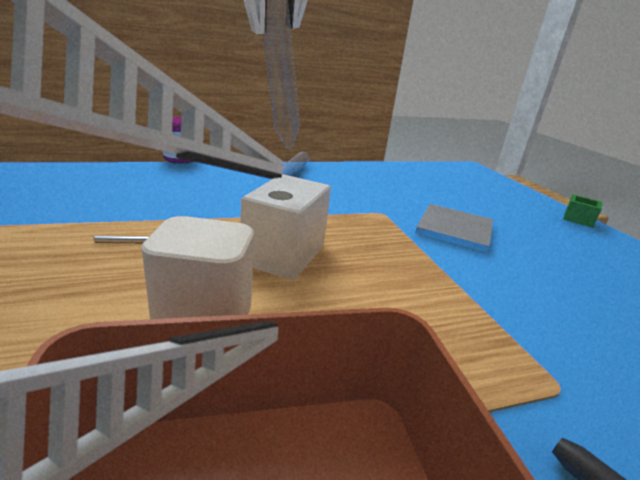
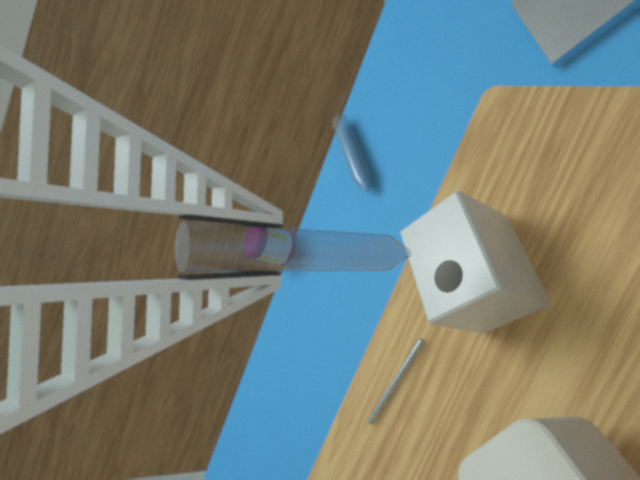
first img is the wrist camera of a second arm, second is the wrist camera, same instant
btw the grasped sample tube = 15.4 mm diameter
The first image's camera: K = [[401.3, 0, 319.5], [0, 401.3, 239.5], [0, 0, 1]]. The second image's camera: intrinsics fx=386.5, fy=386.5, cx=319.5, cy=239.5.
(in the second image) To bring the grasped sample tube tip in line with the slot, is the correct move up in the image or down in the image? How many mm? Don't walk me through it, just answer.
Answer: 4.5 mm down
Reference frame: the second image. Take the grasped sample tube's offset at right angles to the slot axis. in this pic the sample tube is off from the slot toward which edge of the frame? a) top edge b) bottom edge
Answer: a
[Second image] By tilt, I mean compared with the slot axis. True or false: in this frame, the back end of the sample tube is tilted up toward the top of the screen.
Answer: False
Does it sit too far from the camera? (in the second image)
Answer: Yes.
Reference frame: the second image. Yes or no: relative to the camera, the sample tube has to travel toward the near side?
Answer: Yes
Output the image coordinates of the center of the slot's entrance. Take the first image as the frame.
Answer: [280, 195]
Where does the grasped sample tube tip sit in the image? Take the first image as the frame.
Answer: [289, 148]
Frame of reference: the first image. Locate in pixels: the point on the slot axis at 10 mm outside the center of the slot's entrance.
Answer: [281, 180]
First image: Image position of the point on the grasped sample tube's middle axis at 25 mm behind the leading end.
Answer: [285, 107]
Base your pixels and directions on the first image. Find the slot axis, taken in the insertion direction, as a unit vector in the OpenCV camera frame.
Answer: [-0.10, 0.88, 0.46]
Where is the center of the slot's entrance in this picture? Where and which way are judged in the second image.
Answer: [448, 276]
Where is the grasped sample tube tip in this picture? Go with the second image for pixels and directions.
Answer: [408, 253]
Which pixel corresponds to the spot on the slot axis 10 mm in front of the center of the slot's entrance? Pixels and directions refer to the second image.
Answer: [435, 272]
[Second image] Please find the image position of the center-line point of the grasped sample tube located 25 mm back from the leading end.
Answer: [365, 252]
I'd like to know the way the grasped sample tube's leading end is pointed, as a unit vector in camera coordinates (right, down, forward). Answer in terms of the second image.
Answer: [0.82, 0.04, 0.57]
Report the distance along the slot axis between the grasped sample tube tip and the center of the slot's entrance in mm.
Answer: 30.5 mm
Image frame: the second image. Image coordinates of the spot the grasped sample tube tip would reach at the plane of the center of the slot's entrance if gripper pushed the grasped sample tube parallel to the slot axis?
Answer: [449, 266]
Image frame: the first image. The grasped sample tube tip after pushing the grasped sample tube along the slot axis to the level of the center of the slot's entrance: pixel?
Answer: [286, 194]
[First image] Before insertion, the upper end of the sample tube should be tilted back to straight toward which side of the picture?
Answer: Right
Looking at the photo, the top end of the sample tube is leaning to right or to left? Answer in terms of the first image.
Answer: left
